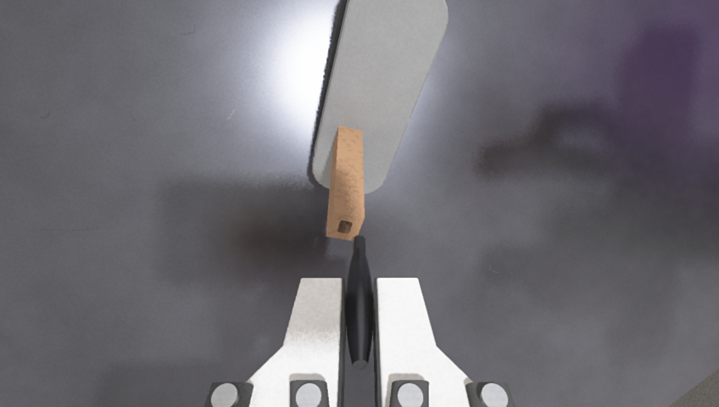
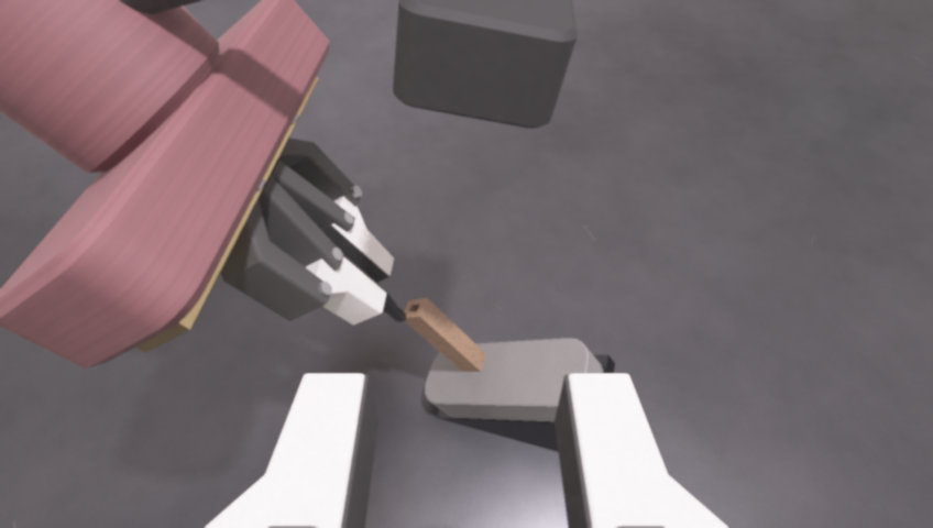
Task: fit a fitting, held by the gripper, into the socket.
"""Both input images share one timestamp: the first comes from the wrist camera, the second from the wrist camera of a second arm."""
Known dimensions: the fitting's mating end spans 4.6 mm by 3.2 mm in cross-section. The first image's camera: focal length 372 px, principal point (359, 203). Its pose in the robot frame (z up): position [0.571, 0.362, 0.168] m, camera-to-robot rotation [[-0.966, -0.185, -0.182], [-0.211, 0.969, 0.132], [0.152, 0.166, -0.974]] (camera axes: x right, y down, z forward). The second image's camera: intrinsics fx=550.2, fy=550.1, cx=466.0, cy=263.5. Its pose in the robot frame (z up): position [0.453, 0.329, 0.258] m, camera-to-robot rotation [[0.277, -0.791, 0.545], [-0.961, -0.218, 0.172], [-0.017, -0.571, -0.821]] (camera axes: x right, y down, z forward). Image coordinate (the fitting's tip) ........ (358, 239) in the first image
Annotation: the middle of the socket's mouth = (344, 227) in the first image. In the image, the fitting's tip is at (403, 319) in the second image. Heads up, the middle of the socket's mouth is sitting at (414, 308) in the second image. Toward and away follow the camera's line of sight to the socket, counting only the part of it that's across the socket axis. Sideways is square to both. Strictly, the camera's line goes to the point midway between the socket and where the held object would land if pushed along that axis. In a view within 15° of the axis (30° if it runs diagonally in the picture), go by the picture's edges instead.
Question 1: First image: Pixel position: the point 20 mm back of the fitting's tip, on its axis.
(359, 298)
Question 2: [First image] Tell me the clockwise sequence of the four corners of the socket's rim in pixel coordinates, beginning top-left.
(340, 220), (353, 222), (348, 234), (336, 231)
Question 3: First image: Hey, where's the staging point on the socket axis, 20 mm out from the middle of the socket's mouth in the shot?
(343, 286)
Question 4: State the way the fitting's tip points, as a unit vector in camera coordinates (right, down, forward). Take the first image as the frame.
[-0.01, -0.68, 0.74]
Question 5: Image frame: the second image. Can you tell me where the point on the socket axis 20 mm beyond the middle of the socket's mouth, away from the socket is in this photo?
(382, 279)
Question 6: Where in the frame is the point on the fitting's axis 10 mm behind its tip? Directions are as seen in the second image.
(387, 305)
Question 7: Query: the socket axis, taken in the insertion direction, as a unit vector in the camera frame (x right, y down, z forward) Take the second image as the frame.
[0.55, 0.60, 0.59]
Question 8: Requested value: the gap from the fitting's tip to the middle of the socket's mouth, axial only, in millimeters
0.1
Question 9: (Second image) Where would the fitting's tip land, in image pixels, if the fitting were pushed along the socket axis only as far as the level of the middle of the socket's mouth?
(403, 319)
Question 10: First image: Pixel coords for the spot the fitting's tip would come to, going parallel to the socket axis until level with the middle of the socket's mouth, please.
(358, 238)
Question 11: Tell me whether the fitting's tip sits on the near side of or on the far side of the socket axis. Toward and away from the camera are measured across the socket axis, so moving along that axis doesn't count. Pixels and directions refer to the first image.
Far side
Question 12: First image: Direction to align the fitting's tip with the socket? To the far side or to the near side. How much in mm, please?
4.8 mm to the near side
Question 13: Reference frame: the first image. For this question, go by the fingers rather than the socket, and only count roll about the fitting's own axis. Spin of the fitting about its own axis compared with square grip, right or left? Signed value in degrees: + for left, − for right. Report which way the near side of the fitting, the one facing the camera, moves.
-9.1
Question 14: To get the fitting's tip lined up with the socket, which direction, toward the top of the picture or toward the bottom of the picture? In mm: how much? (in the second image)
6.3 mm up
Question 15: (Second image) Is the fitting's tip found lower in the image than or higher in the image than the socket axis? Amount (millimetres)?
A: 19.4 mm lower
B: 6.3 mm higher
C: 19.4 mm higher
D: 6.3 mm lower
D
